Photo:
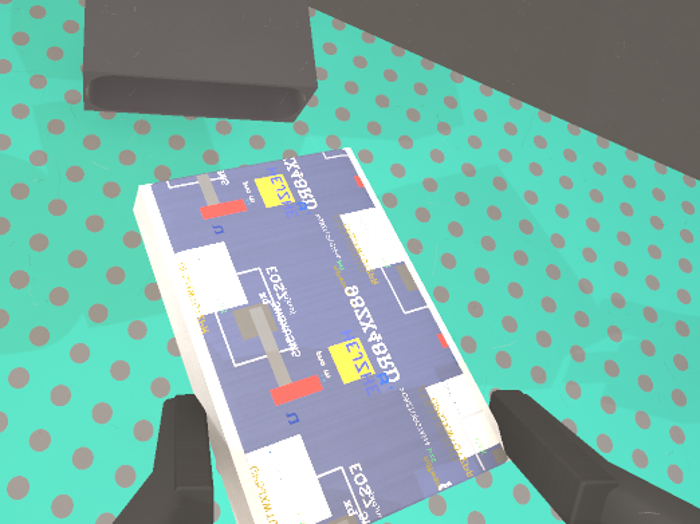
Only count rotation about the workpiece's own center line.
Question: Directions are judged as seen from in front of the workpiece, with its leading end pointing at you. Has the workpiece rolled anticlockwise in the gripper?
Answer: Yes
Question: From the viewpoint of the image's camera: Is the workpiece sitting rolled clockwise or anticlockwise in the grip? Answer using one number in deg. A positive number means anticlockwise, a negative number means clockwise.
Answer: -11.6
